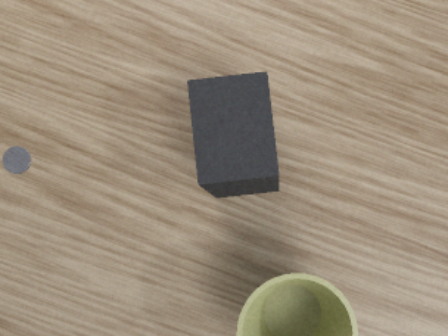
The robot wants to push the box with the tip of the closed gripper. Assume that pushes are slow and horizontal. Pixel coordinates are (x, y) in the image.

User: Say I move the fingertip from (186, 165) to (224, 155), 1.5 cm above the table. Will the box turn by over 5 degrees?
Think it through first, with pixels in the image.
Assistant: In the image, it goes mostly right.
The center of mass is at (238, 142). Projected to the push's height, it's at (241, 150).
The push's line passes through the center of mass.
Pushing right, through the center of mass, slides it with almost no turn.
Answer: No.
